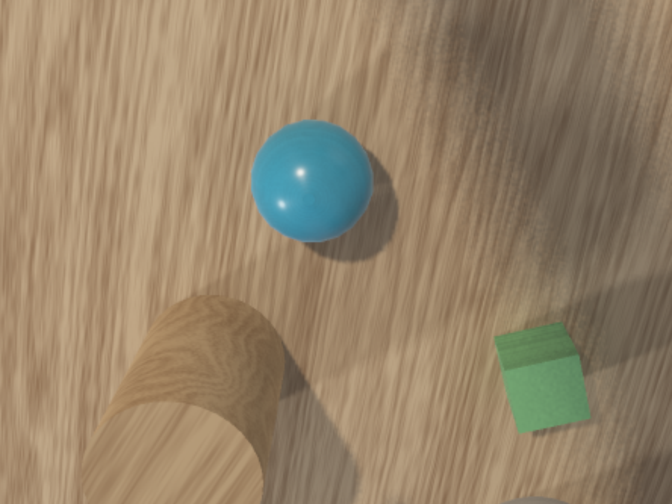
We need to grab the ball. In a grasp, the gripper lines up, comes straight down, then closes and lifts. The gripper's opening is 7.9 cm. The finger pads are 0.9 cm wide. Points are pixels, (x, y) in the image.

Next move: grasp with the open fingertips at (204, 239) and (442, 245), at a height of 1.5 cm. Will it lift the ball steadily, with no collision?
No
